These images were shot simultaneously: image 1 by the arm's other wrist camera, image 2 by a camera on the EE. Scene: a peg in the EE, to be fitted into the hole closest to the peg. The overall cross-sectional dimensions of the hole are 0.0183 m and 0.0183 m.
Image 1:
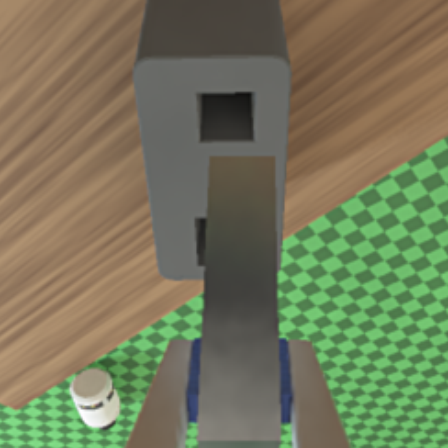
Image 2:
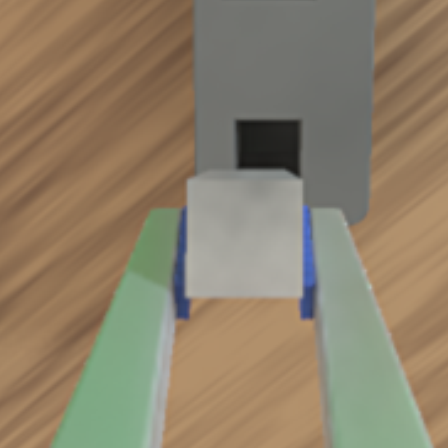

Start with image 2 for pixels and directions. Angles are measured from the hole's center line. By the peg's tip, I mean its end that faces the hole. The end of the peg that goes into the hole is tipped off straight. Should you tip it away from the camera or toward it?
toward
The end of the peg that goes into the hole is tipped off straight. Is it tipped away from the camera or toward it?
away
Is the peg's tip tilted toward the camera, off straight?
No.
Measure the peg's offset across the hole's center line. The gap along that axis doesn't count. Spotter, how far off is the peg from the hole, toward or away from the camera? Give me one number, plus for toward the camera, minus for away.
-4.0 mm
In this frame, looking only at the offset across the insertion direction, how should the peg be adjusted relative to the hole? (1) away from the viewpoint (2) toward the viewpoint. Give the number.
2
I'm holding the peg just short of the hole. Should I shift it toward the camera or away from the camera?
I should shift it toward the camera.
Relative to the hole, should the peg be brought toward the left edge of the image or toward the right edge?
It should be brought toward the right edge.
